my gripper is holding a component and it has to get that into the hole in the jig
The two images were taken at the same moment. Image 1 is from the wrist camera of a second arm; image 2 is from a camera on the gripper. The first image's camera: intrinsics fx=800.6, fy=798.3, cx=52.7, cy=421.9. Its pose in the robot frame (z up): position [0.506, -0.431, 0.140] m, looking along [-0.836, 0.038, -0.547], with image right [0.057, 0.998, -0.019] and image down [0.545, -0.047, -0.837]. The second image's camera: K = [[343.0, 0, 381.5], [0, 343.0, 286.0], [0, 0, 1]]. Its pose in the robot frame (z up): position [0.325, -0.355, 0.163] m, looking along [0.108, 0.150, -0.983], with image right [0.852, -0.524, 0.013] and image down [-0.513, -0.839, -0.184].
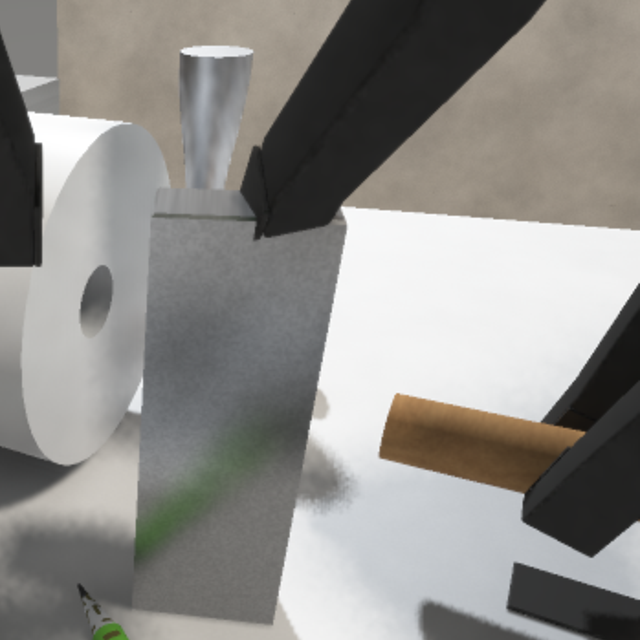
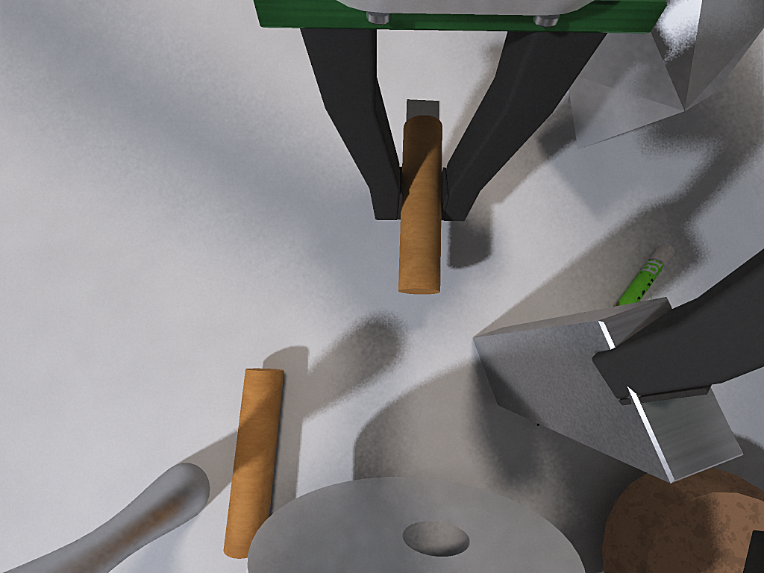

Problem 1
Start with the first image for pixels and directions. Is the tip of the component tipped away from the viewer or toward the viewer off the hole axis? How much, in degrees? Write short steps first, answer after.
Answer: If it were straight, the component would be seen about 87° from end-on
It's seen about 85° from end-on
Its back end leans 87 - 85 = 2° toward the viewer, so its tip points away from the viewer
=> 2° away
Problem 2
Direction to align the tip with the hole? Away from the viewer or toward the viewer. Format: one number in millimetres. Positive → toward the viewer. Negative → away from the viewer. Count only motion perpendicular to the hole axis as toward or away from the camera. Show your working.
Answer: The first image: tip at (388, 425), hole at (96, 302)
The second image: tip at (419, 291), hole at (435, 537)
Let g be the gap along the axis, d the offset away from the first image's camera, and s the offset downward in the first image
s ≈ 14.2 mm
In the first image it looks 74.3 mm out along the axis: 0.92 g + 0.4 d - 0.01 s = 74.3
In the second image it looks -4.9 mm across the axis (right is positive): -0.94 d + 0.34 s = -4.9
Solving: g = 76.4 mm, d = 10.3 mm
=> 10.3
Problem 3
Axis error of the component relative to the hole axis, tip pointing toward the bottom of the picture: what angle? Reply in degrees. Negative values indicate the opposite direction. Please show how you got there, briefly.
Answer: Tip at (388, 425)
30 mm back along its center line: (529, 457)
If it were straight, that would be at (528, 459)
The difference has a component of 2.1 px toward the top of the picture
At about 4.5 px/mm, that's 2.1 / 4.5 = 0.5 mm
Its back end leans asin(0.5 / 30) = 1° that way, so its tip points toward the bottom of the picture
=> 1
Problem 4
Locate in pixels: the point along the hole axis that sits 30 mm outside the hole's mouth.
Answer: (204, 324)
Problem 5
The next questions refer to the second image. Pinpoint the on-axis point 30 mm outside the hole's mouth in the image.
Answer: (434, 429)
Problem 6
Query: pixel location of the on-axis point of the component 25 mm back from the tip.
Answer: (420, 229)
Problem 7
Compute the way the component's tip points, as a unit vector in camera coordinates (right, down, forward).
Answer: [-0.04, 0.99, -0.15]
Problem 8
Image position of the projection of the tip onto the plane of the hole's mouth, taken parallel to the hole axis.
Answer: (421, 510)
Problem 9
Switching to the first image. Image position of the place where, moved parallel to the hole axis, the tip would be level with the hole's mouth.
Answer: (99, 356)
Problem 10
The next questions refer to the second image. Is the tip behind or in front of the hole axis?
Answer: Behind
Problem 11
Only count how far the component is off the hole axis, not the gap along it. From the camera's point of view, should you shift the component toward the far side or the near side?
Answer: The near side
